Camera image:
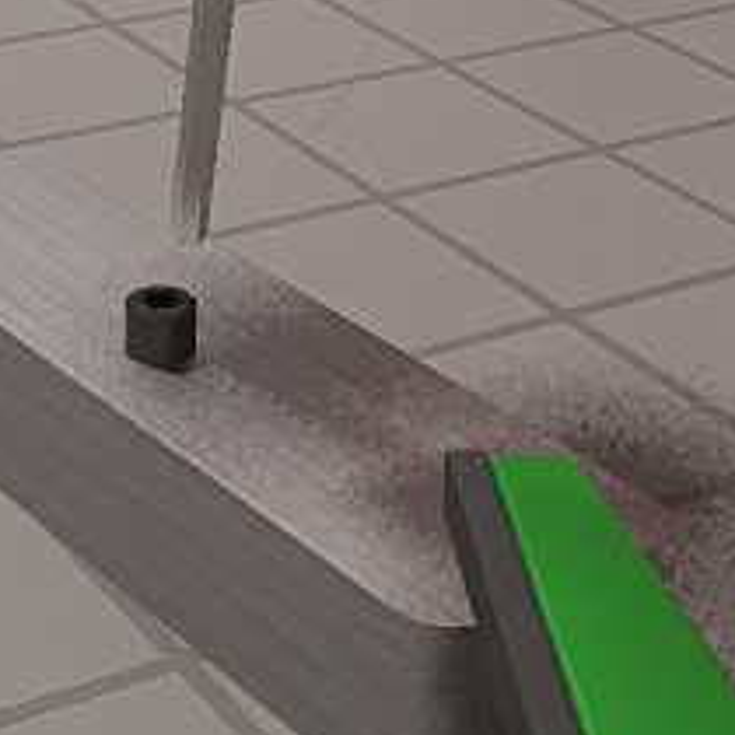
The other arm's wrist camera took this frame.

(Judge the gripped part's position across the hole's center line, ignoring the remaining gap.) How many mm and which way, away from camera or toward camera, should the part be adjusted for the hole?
2 mm toward the camera.
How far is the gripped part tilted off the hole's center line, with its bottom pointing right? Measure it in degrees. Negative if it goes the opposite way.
-4
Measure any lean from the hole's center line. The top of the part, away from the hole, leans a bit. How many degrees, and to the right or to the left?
4° to the right
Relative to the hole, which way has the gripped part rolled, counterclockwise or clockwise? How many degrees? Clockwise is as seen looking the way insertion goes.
Hard to tell from this view: probably between 14° clockwise and 28° counterclockwise. A closer look or another angle would help.
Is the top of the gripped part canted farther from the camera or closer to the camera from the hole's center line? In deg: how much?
Closer, 7°
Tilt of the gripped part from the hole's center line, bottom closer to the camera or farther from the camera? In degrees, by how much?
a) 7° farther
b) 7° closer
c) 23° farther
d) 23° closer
a
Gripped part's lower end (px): [187, 237]
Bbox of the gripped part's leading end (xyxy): [168, 227, 205, 247]
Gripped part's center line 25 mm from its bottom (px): [208, 51]
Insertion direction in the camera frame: [-0.02, 0.93, 0.37]
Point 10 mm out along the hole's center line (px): [163, 223]
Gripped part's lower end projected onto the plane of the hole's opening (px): [185, 292]
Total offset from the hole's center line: 4 mm
